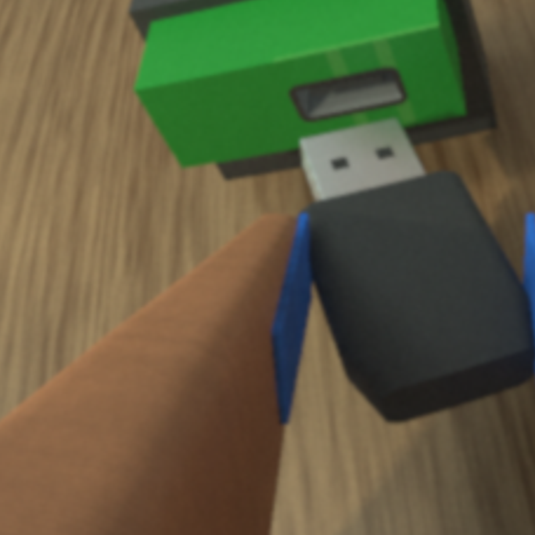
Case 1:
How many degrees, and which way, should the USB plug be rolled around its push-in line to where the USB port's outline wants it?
13.9° counterclockwise.

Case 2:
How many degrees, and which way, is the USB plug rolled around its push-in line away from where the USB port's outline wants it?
13.9° clockwise.

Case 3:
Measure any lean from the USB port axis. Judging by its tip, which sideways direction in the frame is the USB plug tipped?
Left

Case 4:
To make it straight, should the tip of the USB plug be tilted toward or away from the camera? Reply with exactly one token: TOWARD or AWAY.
TOWARD
